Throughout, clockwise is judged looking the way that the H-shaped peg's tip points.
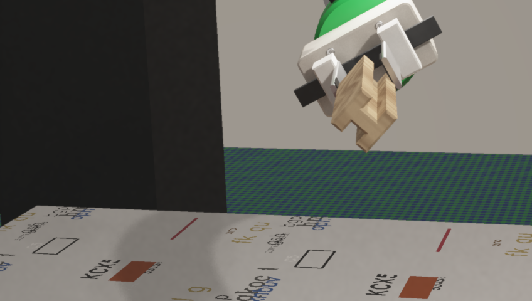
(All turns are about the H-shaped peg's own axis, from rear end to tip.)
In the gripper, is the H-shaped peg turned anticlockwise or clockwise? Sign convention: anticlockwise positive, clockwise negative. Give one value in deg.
-20.6
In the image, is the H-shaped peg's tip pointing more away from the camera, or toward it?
toward
